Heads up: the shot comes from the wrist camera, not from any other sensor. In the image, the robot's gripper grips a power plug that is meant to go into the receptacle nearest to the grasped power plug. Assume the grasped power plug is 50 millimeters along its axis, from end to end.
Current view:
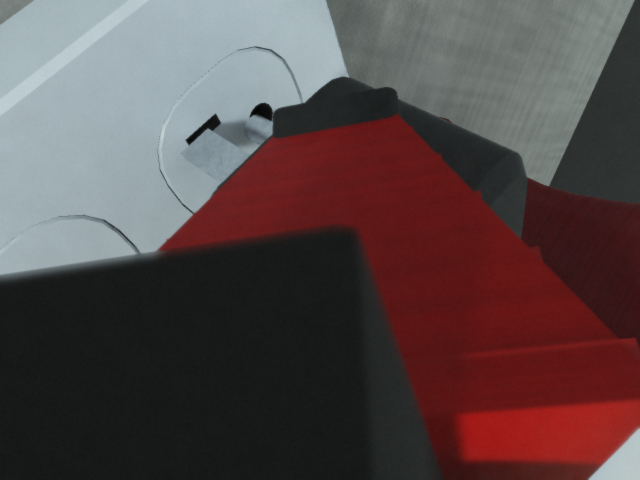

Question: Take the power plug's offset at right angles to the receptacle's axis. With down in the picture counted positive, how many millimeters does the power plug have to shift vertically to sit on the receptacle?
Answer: -2.3 mm
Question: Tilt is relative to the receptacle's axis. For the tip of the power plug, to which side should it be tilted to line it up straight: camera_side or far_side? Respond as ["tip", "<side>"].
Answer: ["tip", "far_side"]
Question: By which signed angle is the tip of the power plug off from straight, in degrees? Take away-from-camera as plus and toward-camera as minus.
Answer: -4°
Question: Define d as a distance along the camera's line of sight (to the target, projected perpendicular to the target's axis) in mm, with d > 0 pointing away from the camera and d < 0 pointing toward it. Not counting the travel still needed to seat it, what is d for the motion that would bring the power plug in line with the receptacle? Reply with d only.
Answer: 1.3
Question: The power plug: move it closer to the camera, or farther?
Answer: Farther
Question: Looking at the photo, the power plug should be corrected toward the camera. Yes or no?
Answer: No
